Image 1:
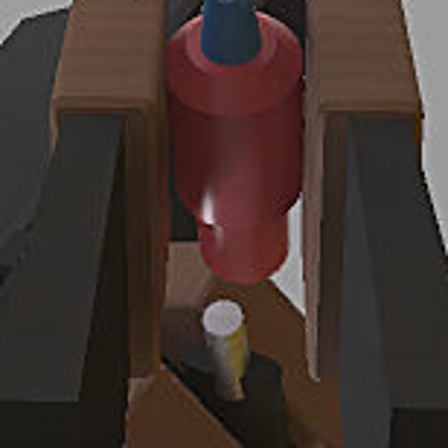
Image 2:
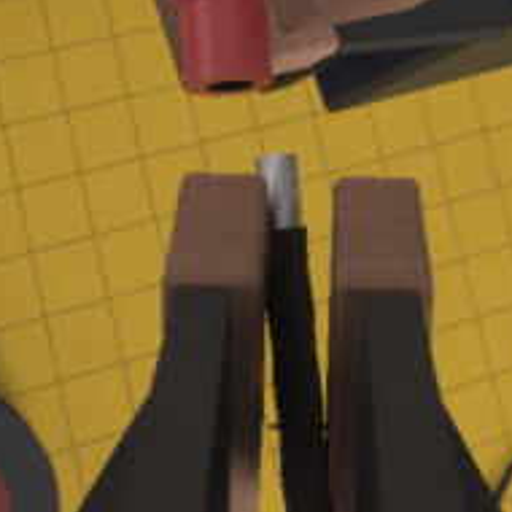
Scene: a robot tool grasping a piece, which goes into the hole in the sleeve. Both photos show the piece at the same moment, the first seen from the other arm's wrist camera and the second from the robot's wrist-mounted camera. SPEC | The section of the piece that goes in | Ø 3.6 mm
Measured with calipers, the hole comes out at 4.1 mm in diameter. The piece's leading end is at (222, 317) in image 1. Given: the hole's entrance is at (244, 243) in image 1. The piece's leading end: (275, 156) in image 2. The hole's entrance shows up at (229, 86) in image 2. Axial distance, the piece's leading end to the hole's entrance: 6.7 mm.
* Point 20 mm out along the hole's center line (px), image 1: (253, 374)
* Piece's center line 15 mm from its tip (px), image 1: (240, 417)
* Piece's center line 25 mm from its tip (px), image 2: (303, 459)
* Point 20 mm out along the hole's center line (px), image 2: (248, 317)
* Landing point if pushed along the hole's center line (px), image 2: (268, 81)
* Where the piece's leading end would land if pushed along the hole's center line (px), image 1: (218, 271)
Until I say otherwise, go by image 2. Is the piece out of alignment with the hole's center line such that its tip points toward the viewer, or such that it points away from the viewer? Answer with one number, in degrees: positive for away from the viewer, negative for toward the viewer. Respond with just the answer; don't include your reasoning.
-4
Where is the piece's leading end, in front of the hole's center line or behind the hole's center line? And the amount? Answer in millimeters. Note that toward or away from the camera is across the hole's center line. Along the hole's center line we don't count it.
0 mm
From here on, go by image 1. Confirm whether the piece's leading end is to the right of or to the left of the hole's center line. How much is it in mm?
Left, 2 mm
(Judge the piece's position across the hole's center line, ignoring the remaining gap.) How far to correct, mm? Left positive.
-2 mm
